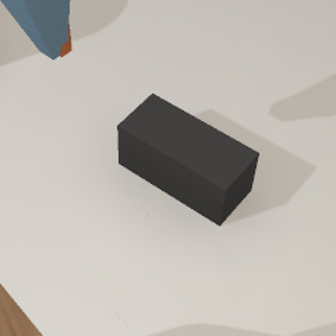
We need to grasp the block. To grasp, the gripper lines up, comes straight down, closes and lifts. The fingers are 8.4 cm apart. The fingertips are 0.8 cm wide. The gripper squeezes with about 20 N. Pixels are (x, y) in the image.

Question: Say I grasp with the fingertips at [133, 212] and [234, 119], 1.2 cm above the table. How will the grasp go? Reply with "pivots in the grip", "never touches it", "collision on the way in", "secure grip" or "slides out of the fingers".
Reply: secure grip
